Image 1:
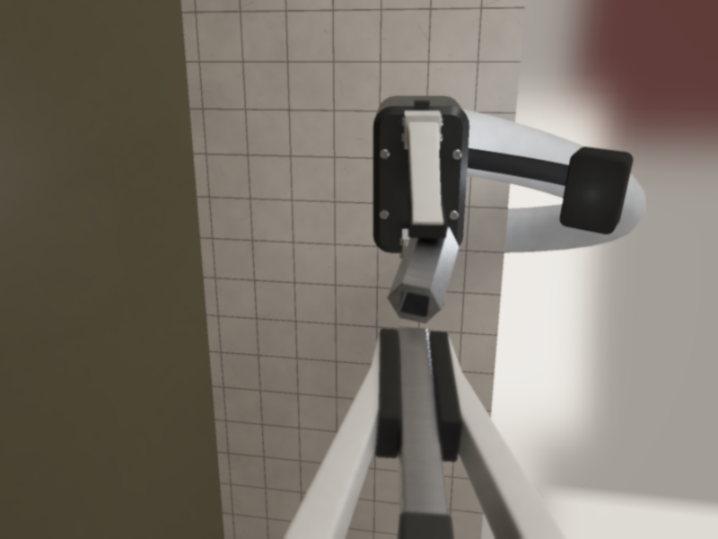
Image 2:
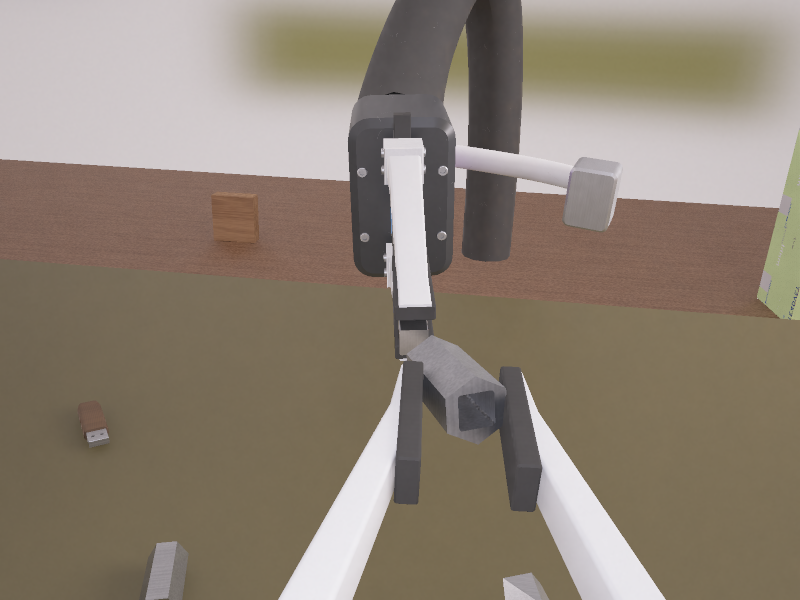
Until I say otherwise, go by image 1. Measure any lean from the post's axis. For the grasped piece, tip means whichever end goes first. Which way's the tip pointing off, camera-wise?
Away from the camera.

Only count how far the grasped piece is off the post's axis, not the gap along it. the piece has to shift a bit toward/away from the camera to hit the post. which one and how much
away, 5.0 mm

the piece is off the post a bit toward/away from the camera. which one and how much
toward, 5.0 mm

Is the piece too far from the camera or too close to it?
Too close to the camera, by 5.0 mm.

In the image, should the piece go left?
Yes

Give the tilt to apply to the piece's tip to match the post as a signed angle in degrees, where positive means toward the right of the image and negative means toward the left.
+15°

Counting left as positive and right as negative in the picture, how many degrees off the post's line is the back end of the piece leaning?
-15°
